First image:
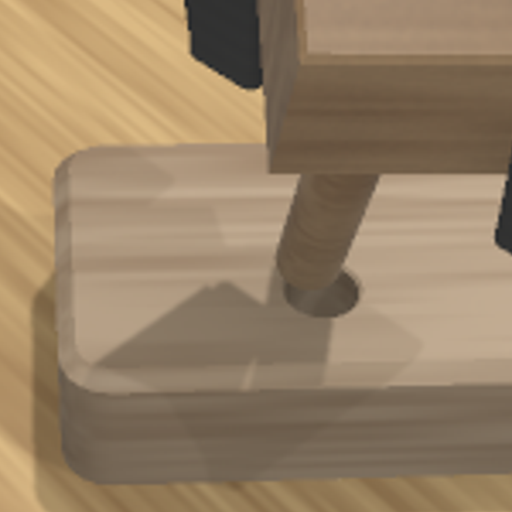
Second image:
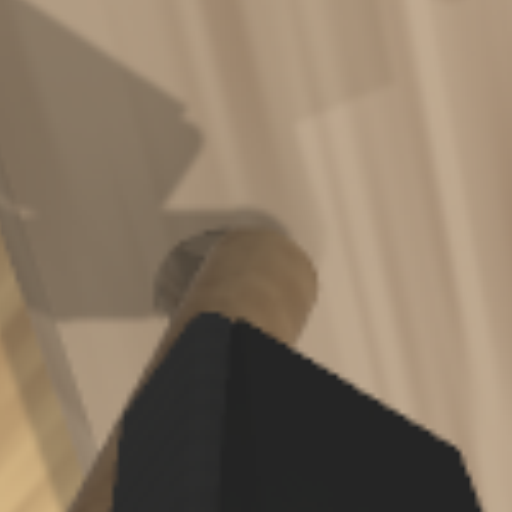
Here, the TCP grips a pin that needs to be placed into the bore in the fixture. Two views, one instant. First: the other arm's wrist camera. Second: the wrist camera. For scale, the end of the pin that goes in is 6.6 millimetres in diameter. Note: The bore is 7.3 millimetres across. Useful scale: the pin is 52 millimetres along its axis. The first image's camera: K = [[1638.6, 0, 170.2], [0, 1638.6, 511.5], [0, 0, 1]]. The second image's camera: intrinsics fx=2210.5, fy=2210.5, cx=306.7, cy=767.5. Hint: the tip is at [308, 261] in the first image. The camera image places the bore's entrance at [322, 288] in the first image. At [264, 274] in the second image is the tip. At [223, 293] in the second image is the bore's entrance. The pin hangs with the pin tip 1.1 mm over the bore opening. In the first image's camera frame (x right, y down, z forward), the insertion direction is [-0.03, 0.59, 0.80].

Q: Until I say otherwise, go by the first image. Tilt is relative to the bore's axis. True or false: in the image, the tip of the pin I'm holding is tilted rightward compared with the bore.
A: False

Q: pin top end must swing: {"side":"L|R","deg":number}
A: {"side":"L","deg":6}

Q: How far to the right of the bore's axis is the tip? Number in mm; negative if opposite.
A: -1.7

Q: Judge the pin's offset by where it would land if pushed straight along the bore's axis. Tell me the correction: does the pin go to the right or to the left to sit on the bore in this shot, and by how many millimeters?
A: To the right, 1.7 millimeters

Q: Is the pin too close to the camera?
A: No.

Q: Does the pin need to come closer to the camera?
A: Yes.

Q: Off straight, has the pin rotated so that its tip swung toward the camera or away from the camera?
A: Away from the camera

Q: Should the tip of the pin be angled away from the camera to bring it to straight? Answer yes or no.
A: no
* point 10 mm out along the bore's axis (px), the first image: [333, 212]
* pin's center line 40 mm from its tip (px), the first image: [391, 36]
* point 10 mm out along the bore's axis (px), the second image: [232, 383]
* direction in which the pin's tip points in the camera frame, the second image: [0.27, -0.70, 0.66]
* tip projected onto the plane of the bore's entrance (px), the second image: [263, 264]
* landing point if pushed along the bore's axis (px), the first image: [307, 269]
